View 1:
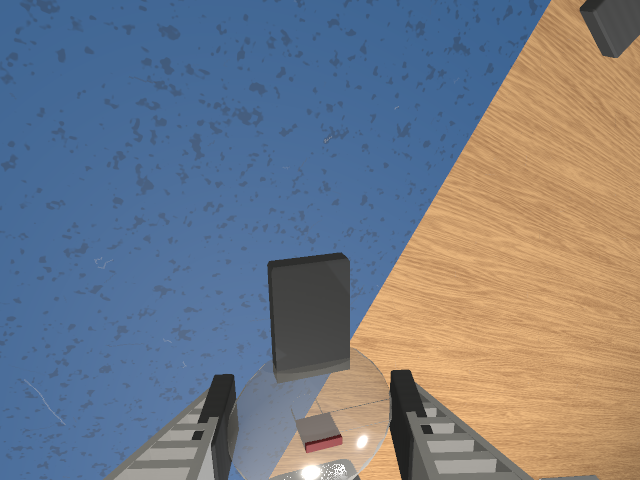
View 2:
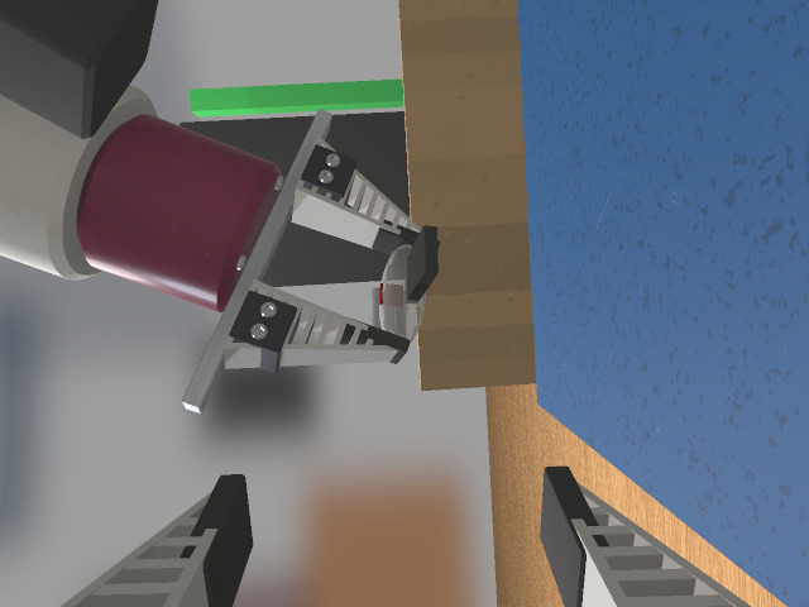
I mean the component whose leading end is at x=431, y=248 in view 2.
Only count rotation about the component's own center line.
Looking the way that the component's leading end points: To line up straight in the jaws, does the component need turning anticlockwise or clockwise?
anticlockwise

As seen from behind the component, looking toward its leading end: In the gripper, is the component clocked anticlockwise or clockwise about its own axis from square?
clockwise

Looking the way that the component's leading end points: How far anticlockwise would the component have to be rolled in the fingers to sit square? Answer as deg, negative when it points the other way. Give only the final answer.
17

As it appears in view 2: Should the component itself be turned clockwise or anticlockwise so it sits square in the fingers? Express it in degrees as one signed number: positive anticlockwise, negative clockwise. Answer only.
-17
